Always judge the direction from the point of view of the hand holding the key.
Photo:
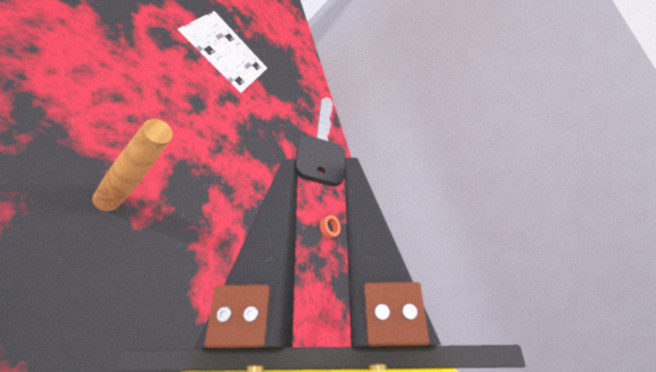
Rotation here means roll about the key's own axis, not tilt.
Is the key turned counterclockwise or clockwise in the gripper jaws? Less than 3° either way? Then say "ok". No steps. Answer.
clockwise
